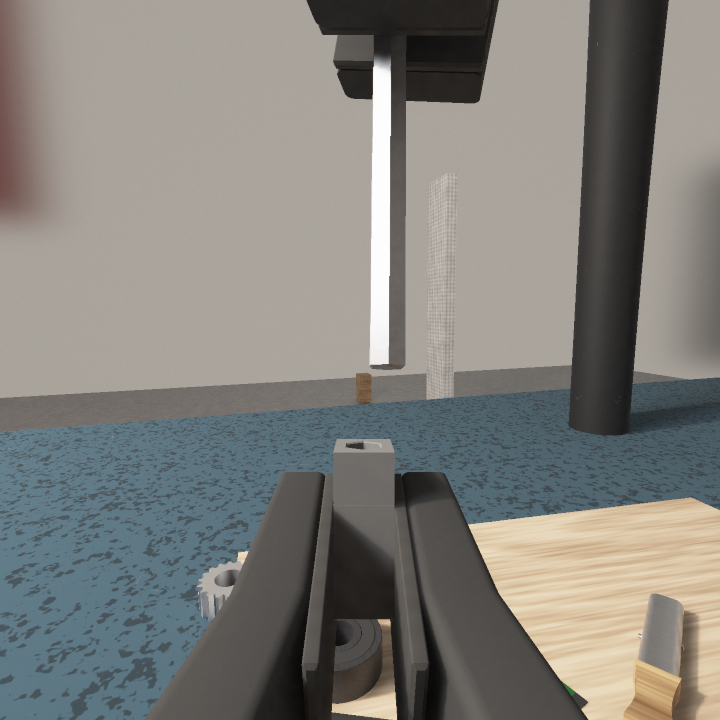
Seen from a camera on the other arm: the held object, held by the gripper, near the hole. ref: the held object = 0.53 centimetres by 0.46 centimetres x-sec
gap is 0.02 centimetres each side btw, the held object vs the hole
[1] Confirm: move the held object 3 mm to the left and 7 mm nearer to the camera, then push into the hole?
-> No. That move goes the wrong way. Swing the held object's back end 7° nearer to the camera, pivoting on its leading end. Move the held object 3 mm to the left and 7 mm further from the camera. Then slide it straight in.

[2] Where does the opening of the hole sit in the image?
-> (363, 445)

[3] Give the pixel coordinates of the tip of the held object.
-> (386, 368)

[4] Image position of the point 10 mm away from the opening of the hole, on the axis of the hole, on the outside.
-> (363, 379)

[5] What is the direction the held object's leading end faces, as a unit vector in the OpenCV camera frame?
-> [-0.01, 0.99, -0.10]

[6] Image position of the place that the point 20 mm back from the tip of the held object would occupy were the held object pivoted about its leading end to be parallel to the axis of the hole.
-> (387, 218)
